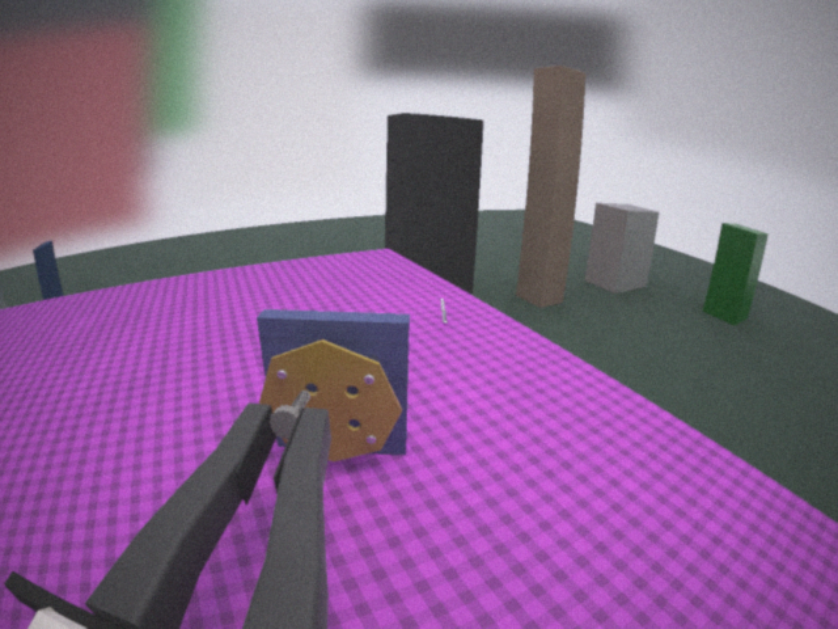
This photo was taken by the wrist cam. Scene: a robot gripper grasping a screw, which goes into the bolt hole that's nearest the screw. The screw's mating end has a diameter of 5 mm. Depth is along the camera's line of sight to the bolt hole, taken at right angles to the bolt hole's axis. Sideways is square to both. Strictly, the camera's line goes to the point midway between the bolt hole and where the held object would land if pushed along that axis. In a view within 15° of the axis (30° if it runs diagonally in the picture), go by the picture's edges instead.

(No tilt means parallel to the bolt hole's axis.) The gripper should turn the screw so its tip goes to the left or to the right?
So the tip goes to the left.
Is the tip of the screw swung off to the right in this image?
Yes.
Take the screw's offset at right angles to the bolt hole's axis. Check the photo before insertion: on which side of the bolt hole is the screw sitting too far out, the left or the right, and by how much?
The left, 1.5 mm
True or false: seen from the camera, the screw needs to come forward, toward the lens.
True
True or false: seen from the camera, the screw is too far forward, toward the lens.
False
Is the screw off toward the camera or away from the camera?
away from the camera
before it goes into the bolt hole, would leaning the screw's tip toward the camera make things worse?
no
